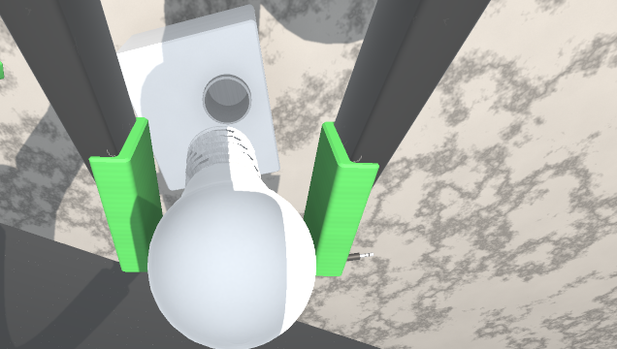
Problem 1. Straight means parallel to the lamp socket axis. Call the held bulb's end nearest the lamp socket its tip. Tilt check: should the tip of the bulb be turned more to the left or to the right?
right

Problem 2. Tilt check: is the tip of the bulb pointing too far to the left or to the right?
left

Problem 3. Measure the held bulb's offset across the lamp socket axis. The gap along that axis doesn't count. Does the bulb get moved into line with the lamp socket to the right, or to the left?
right

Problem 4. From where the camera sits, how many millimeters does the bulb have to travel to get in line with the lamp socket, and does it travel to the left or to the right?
1.2 mm, to the right

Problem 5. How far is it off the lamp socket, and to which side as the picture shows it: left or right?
1.2 mm to the left

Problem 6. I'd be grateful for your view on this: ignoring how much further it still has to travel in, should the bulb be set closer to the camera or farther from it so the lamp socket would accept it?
farther
